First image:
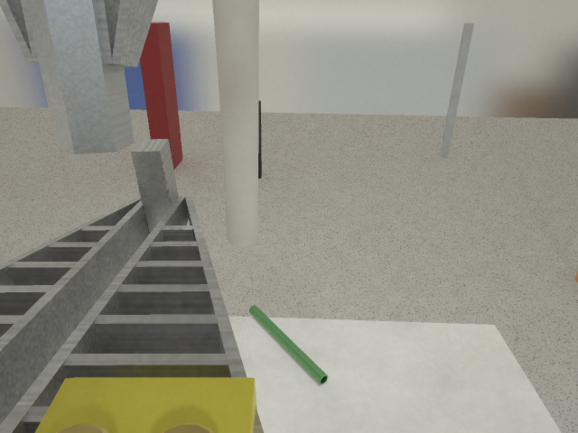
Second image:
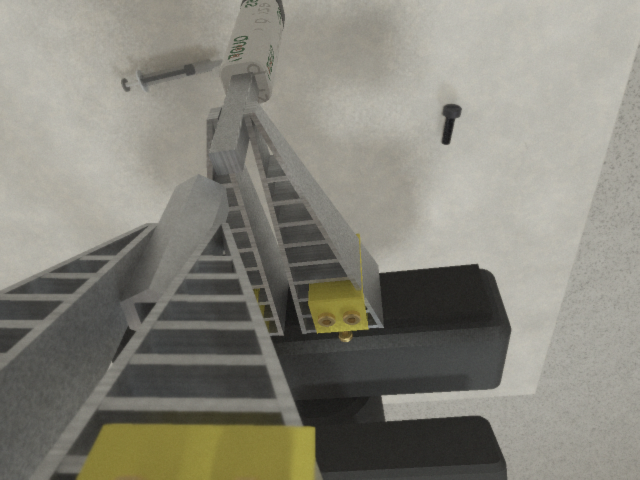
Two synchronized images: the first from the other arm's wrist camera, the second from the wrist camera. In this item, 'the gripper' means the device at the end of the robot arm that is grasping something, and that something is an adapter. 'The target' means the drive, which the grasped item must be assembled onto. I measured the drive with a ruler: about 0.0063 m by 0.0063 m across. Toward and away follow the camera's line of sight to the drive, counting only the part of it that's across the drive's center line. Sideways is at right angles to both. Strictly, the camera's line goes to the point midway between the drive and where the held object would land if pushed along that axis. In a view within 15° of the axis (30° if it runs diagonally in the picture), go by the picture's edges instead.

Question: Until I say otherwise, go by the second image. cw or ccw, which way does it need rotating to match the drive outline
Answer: ccw
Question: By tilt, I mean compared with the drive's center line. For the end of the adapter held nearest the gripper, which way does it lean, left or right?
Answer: left
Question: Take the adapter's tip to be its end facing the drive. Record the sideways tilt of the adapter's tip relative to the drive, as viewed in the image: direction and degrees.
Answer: Right, 3°
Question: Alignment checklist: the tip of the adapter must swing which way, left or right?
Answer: left
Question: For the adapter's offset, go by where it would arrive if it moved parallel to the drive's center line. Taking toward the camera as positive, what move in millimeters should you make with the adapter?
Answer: 9.7 mm
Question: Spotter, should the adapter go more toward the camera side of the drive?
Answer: Yes
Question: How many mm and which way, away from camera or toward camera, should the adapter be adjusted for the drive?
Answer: 9.7 mm toward the camera.
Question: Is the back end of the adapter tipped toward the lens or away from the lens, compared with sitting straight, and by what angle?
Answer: Toward the lens, 8°
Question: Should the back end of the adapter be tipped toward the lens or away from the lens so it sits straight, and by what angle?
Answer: Away from the lens, 8°
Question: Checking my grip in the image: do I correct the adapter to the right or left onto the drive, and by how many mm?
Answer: Right, 2.8 mm
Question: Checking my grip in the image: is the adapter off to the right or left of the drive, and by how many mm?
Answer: Left, 2.8 mm
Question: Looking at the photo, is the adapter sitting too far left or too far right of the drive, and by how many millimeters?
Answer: Too far left, 2.8 mm
